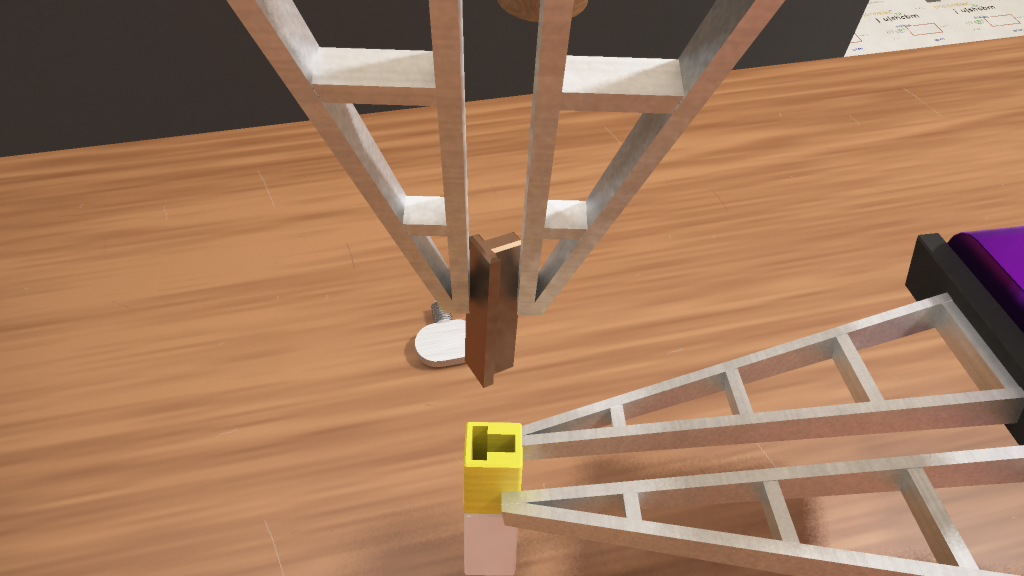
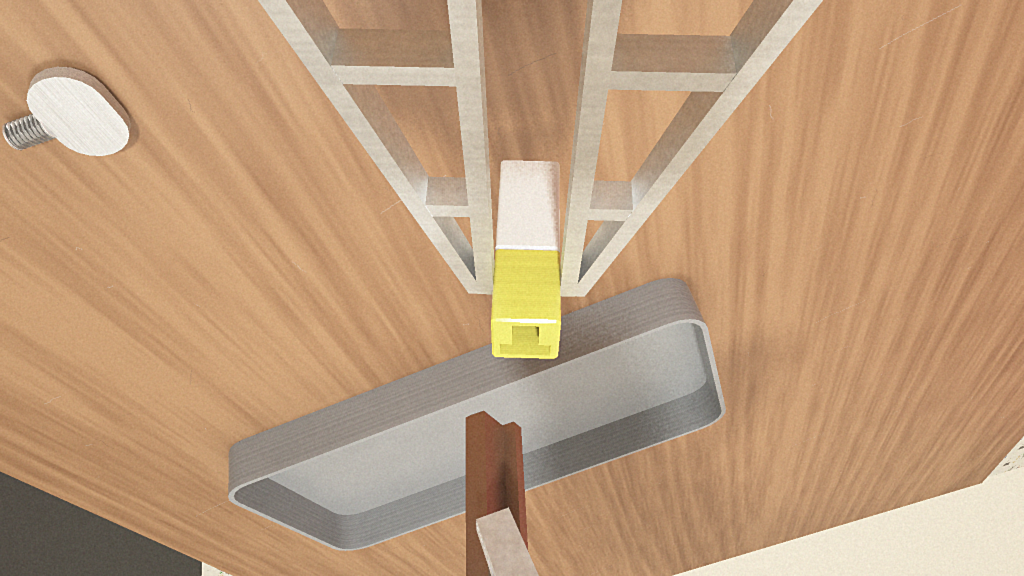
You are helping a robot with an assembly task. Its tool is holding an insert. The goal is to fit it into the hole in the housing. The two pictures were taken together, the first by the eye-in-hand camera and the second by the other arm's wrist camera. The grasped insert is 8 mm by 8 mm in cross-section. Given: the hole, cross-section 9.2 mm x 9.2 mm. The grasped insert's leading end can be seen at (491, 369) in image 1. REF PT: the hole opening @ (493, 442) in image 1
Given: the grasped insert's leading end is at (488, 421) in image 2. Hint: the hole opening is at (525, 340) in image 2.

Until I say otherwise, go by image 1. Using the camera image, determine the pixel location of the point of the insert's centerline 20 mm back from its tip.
(495, 296)
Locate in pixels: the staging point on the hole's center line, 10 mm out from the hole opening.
(494, 410)
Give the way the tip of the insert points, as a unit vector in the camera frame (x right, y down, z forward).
[-0.06, 0.74, 0.67]
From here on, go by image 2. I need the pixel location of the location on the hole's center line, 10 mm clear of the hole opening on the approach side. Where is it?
(524, 389)
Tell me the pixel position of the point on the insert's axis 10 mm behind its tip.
(489, 478)
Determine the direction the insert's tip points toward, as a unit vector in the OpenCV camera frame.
[-0.04, -0.77, 0.63]
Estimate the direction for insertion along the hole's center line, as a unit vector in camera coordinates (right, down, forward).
[0.03, -0.79, 0.61]
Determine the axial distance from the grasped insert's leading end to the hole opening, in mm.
15.7
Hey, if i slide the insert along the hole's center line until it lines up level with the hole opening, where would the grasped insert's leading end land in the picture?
(492, 342)
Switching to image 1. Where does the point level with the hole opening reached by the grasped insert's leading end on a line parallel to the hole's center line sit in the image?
(490, 421)
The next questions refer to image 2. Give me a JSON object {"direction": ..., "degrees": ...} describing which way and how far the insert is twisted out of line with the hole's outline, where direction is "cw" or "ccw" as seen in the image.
{"direction": "ccw", "degrees": 30}
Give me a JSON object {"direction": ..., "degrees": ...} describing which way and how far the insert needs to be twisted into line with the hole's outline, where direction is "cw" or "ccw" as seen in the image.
{"direction": "cw", "degrees": 30}
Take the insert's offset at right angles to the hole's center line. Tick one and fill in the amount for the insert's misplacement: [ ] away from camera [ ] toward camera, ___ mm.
Away from camera, 1.0 mm
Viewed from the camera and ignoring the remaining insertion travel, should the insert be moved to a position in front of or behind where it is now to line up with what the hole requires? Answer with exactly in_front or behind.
in_front
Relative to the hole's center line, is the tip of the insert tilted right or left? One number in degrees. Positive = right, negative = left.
-4
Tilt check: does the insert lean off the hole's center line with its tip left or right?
left
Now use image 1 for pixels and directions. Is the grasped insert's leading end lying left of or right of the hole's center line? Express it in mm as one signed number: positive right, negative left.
-0.8
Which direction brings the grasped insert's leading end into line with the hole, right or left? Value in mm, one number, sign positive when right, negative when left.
0.8
